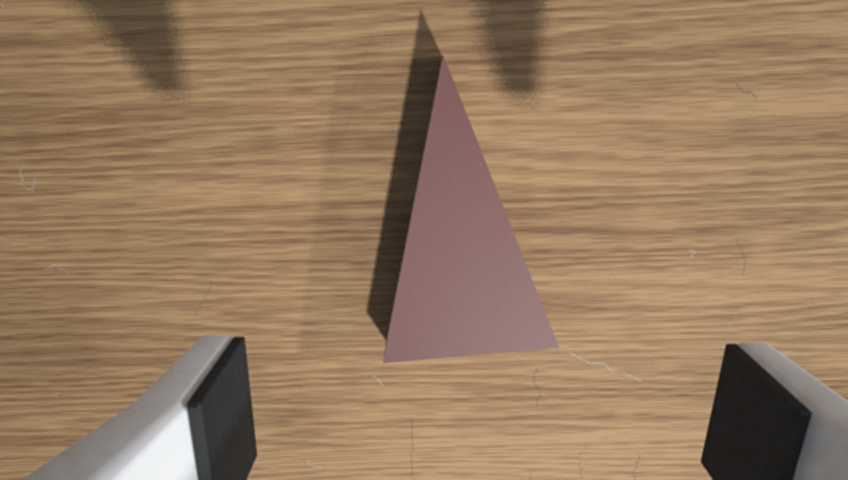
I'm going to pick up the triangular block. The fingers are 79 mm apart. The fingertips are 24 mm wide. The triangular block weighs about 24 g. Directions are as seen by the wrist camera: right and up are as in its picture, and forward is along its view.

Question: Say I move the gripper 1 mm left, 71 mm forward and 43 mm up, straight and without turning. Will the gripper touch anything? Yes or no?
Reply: Yes
